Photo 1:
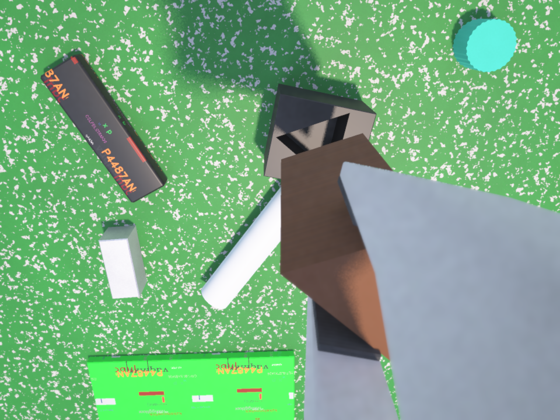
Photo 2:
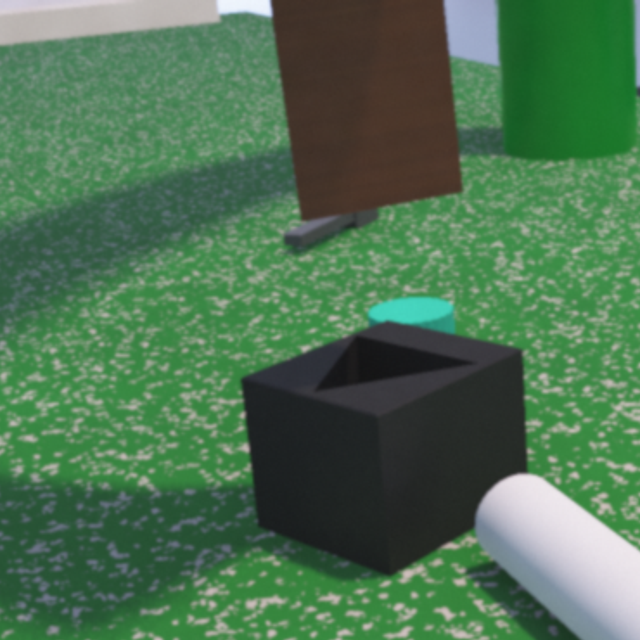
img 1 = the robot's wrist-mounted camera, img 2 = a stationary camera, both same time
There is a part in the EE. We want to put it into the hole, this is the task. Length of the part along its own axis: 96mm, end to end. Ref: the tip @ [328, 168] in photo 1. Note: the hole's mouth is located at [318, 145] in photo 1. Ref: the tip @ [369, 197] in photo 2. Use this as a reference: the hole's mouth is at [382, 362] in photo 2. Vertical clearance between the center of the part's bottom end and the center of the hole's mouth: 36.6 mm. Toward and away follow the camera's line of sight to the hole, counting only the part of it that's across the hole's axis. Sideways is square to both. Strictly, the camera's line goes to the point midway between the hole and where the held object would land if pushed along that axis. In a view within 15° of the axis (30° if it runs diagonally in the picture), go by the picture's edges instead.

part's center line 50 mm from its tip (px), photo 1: [343, 213]
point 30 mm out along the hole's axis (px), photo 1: [326, 164]
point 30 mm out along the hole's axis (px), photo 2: [372, 228]
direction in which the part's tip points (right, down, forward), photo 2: [0.11, 0.92, 0.37]
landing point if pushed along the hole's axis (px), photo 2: [383, 362]
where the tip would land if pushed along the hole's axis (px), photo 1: [318, 145]
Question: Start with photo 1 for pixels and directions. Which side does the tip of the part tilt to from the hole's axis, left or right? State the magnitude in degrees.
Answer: right, 1°
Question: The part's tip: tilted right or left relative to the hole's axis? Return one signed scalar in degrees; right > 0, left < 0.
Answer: 1
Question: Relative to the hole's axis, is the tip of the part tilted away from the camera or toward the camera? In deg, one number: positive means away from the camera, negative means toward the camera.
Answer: 2
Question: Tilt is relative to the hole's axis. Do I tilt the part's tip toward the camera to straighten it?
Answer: Yes.
